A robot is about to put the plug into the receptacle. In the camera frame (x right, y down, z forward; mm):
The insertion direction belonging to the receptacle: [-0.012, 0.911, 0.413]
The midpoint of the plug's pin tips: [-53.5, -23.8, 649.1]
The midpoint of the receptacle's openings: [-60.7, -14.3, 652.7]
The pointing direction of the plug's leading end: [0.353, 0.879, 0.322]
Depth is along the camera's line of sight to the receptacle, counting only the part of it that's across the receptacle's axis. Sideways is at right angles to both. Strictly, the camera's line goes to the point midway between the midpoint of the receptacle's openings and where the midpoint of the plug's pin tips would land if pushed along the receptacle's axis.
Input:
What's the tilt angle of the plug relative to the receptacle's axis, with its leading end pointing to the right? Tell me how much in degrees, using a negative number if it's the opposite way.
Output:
21
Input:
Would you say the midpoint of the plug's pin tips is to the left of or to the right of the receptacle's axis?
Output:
Right
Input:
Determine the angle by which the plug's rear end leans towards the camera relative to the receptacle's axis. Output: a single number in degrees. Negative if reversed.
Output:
-6
